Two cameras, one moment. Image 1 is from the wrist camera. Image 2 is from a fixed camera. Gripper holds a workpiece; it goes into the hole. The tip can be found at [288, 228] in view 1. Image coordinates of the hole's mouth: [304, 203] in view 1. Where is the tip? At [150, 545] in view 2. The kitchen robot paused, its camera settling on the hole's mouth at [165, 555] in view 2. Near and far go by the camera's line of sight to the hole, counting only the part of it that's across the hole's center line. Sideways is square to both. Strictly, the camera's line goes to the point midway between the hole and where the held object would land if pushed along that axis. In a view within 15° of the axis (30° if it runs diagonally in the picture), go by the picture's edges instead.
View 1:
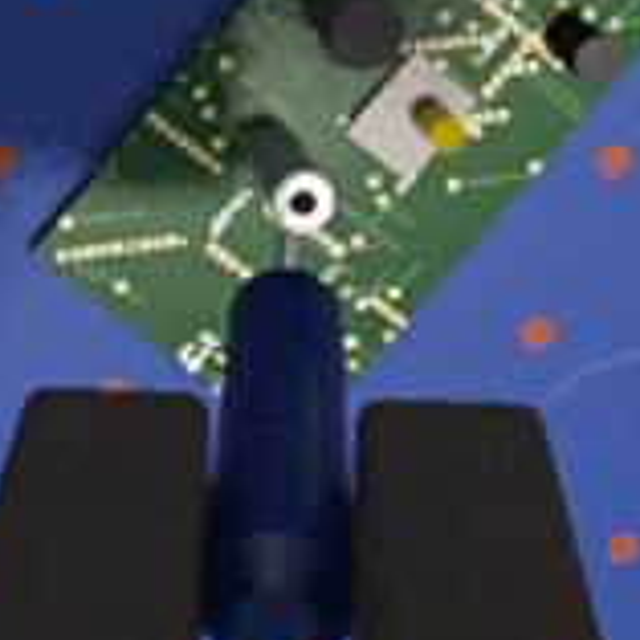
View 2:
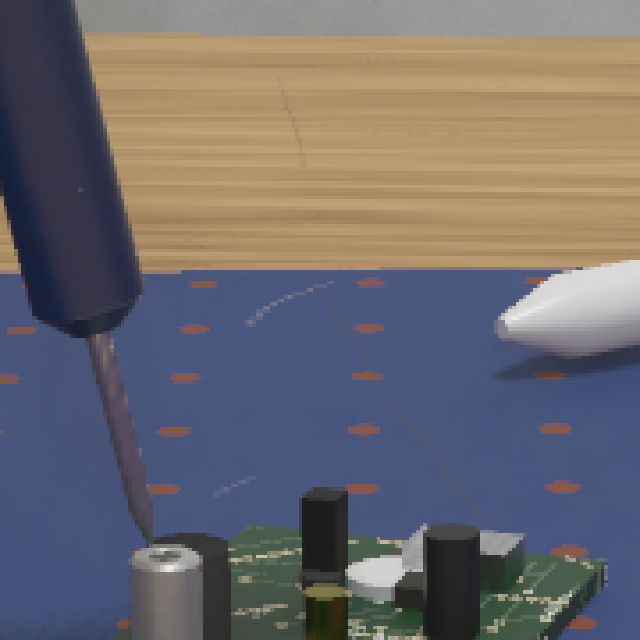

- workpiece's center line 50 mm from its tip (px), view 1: [279, 531]
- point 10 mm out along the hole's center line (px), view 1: [331, 246]
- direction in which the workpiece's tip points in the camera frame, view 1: [0.03, -0.24, 0.97]
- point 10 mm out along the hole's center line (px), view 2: [161, 425]
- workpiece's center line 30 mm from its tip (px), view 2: [52, 159]
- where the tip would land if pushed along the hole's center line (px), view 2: [151, 564]
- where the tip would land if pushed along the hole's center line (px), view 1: [285, 222]
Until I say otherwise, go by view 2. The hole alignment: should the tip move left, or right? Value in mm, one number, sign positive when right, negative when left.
1.0
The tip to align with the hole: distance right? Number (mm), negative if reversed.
1.0
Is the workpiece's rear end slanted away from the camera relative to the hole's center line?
no
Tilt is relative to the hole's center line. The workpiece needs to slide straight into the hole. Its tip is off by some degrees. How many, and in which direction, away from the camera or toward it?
3 degrees, away from the camera.
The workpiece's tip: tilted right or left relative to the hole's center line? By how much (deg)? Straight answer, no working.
right, 12°
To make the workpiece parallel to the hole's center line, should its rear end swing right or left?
right
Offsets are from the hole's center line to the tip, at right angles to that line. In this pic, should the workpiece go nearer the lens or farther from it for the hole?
Farther
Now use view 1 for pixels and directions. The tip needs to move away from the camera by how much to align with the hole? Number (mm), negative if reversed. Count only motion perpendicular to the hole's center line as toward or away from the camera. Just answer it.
-0.5
